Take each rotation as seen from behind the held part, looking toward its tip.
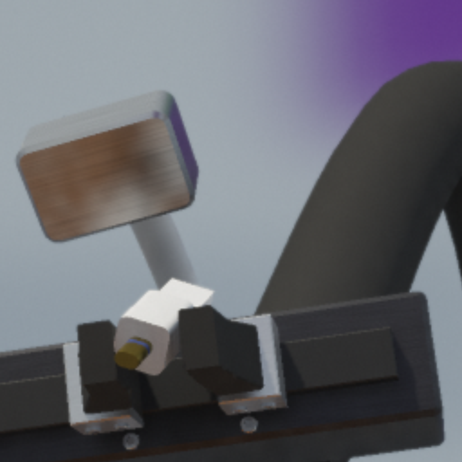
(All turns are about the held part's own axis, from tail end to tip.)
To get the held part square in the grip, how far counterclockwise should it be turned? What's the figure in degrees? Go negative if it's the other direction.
-23
